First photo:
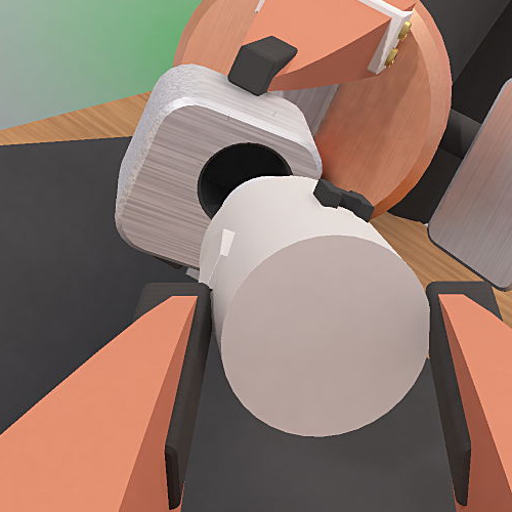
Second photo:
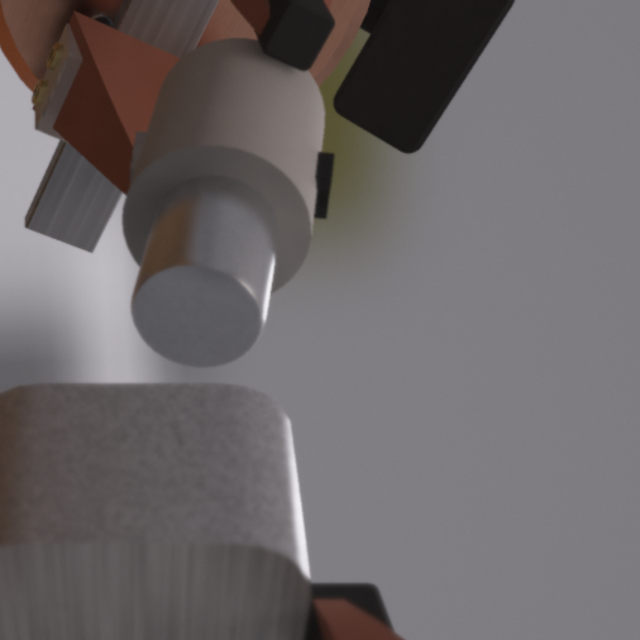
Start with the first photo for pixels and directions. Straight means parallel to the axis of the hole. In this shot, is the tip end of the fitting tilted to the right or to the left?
It's tilted to the left.

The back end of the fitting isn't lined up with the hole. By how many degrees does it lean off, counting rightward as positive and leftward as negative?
+5°

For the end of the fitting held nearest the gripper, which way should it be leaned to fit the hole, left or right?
left

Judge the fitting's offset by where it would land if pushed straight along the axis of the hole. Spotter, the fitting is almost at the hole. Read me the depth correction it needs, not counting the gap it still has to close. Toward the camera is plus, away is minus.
-4.0 mm

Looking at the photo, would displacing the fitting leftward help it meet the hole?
Yes

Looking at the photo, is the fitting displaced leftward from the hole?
No

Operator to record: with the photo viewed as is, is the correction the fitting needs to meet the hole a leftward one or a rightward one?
Leftward

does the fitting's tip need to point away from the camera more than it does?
no
